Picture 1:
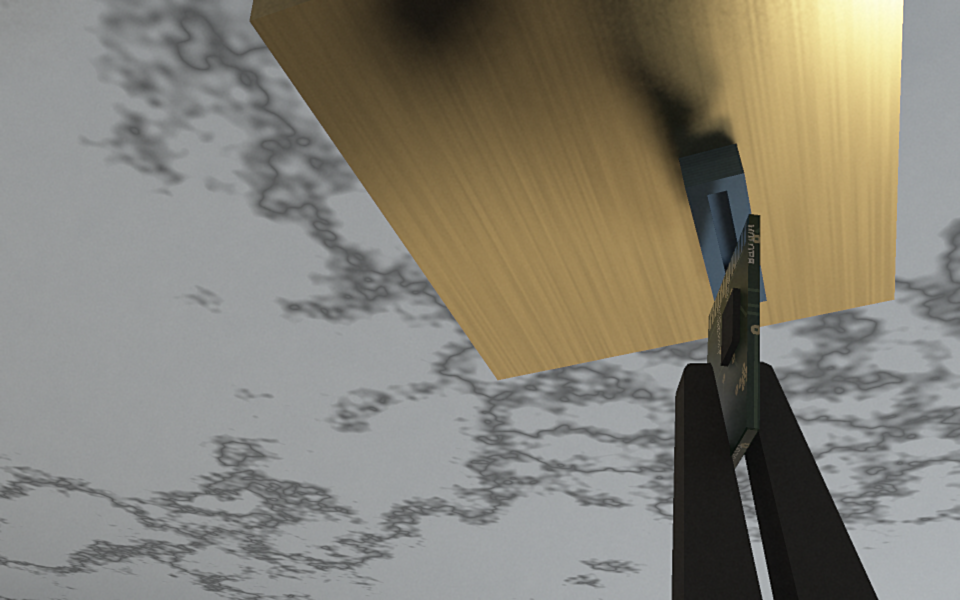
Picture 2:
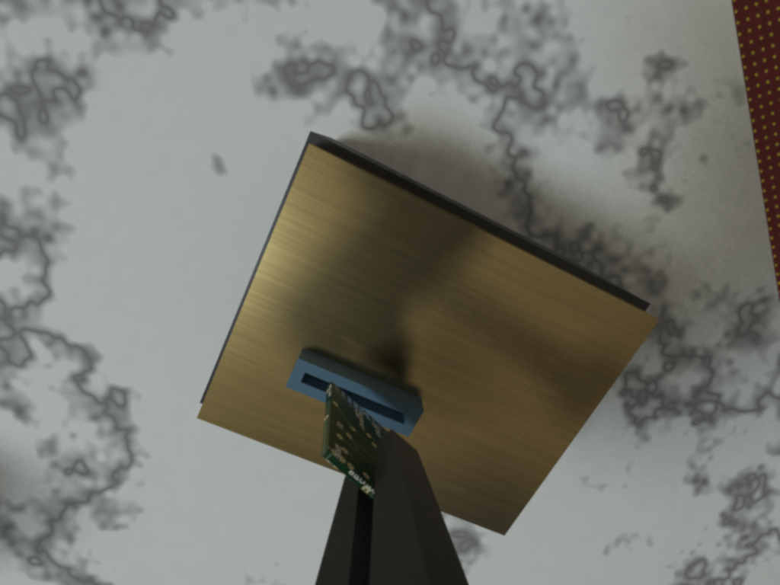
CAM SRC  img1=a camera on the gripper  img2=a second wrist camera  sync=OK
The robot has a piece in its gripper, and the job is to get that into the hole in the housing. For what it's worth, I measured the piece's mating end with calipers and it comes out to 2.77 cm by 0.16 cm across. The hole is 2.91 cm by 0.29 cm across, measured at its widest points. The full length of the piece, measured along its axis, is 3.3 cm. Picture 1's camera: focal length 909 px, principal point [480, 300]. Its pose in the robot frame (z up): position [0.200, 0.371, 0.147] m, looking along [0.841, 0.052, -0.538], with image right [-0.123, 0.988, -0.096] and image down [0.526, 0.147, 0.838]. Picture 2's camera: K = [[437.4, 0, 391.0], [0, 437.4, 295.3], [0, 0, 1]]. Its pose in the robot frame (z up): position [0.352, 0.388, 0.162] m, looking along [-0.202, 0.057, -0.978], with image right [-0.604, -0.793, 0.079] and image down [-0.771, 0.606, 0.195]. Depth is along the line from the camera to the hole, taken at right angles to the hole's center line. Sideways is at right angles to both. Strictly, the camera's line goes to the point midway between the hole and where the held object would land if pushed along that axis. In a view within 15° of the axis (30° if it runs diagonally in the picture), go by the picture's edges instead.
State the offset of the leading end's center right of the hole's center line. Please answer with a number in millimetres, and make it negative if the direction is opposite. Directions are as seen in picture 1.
-0.2

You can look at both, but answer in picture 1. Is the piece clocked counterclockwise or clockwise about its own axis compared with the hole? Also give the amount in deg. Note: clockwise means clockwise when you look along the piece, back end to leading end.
Clockwise, 19°

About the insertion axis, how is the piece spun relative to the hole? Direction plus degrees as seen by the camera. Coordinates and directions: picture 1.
CW 19°

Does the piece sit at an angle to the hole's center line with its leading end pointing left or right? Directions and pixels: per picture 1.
Right

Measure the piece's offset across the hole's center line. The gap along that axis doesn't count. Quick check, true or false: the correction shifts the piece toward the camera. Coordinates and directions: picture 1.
False

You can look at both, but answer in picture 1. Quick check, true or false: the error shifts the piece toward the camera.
True

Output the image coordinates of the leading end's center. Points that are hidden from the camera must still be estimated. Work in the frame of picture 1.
[732, 268]

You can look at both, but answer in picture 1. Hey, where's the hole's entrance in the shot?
[729, 249]

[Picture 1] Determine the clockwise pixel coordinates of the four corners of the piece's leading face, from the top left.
[748, 212], [760, 214], [718, 316], [708, 314]

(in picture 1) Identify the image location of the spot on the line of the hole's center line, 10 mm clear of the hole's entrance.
[741, 299]

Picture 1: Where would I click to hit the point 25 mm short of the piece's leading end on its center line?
[729, 415]

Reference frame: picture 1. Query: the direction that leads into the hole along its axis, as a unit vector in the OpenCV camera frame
[-0.03, -0.82, 0.58]

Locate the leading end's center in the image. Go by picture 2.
[371, 420]

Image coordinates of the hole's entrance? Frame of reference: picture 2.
[355, 399]

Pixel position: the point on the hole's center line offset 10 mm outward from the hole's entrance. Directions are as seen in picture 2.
[353, 421]

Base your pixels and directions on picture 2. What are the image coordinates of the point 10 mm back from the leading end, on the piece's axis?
[374, 439]

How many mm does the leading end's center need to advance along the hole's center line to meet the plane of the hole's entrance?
7.0 mm

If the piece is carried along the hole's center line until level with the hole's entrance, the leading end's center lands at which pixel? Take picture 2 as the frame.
[371, 404]

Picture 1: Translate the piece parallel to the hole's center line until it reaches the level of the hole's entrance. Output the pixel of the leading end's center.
[724, 233]

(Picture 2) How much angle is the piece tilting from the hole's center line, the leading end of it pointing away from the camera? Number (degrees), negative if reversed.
+10

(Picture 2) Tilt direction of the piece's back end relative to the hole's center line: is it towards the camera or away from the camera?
Towards
